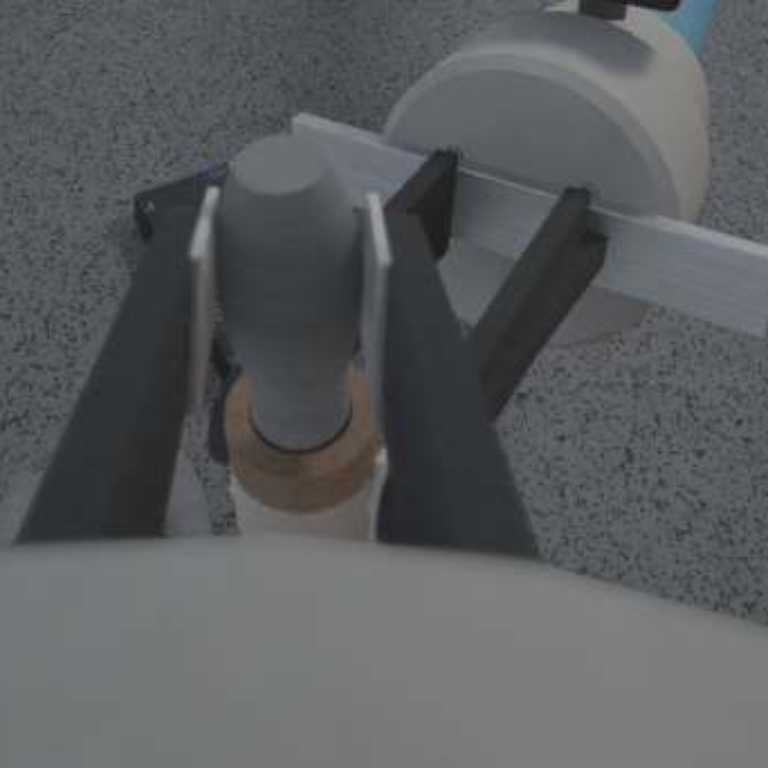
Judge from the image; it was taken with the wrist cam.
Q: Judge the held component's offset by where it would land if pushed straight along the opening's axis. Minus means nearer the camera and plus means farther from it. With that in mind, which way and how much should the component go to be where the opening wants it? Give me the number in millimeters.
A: +5.4 mm
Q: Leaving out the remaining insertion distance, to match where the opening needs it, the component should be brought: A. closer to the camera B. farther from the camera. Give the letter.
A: B
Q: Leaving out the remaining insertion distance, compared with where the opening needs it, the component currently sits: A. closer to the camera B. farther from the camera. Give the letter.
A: A
